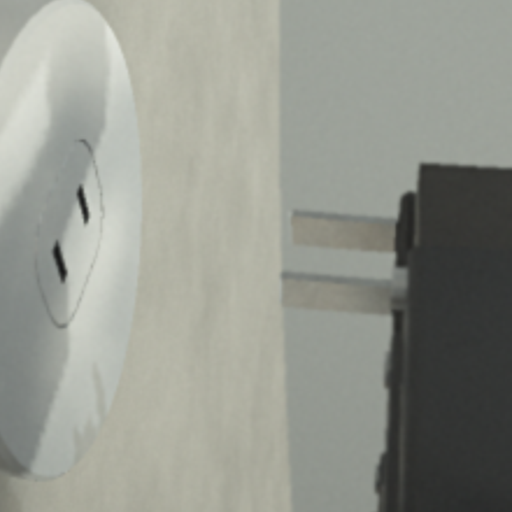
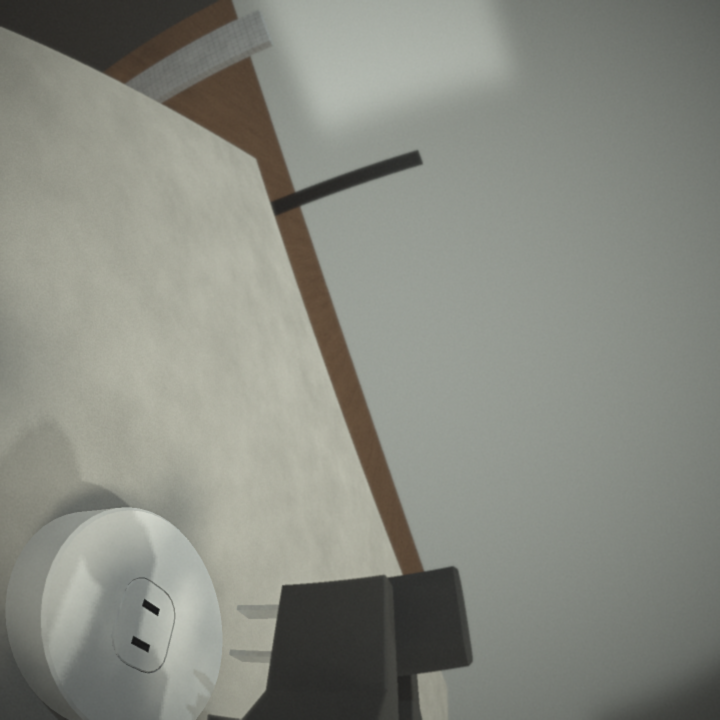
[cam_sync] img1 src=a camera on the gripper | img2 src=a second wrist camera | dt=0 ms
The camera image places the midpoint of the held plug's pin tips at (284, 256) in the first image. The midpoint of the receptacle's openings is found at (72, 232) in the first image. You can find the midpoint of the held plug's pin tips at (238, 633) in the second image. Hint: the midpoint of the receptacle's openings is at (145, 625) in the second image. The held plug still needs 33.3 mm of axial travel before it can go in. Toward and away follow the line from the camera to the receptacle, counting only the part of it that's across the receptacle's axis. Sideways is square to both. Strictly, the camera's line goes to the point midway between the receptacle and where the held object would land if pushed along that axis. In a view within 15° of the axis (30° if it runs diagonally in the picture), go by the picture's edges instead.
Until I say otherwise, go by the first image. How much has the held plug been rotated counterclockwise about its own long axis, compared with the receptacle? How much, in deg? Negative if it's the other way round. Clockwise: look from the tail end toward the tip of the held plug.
0
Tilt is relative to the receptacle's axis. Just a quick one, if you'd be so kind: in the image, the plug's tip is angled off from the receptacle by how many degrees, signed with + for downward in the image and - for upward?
-2°
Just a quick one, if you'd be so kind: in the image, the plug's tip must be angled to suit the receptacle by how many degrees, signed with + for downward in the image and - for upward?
+2°
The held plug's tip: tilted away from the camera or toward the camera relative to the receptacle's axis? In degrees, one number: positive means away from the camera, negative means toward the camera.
-3
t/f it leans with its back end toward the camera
false
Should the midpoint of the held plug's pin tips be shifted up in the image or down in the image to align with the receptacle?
Up
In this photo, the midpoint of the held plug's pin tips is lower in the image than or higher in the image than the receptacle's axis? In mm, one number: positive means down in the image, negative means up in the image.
0.7
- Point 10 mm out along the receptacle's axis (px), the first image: (133, 239)
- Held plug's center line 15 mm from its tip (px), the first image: (386, 265)
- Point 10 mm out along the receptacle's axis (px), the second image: (169, 628)
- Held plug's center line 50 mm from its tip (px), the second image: (438, 620)
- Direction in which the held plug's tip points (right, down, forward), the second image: [-0.96, 0.24, 0.16]
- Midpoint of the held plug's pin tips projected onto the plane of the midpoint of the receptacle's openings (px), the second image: (147, 627)
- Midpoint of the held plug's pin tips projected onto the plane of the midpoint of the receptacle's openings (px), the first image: (72, 237)
